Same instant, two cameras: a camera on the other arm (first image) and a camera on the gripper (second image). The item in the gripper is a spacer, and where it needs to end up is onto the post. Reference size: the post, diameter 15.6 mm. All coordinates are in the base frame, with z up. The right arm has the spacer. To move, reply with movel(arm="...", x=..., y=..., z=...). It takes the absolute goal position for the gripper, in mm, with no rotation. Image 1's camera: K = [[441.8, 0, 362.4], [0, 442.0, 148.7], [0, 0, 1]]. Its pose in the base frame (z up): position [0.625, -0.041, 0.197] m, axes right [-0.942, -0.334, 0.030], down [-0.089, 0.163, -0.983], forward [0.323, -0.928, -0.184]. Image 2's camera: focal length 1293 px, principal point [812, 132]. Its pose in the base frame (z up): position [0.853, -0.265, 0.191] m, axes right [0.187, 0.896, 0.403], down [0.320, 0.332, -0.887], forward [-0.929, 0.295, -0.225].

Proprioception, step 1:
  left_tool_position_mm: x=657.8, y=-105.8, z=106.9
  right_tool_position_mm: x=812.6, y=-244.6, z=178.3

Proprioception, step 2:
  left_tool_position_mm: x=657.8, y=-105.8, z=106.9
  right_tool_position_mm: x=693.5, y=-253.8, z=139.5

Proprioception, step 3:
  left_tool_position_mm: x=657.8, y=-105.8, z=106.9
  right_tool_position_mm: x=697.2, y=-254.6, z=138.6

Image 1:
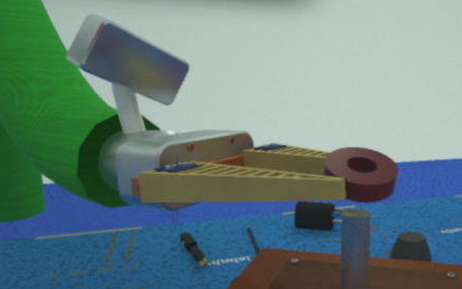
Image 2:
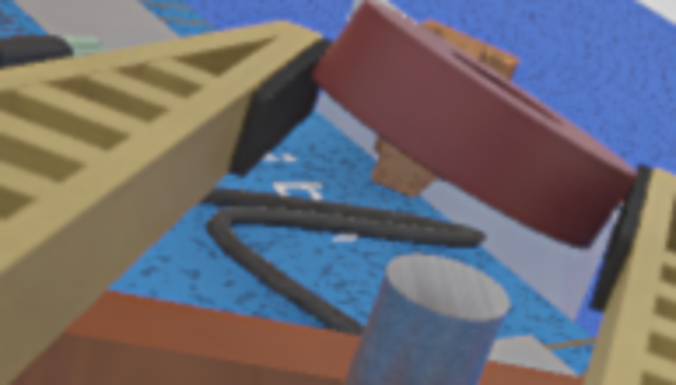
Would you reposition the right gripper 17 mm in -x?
movel(arm="right", x=680.2, y=-254.6, z=138.6)

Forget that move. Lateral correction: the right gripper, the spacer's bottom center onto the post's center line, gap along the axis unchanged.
movel(arm="right", x=696.5, y=-249.9, z=138.6)
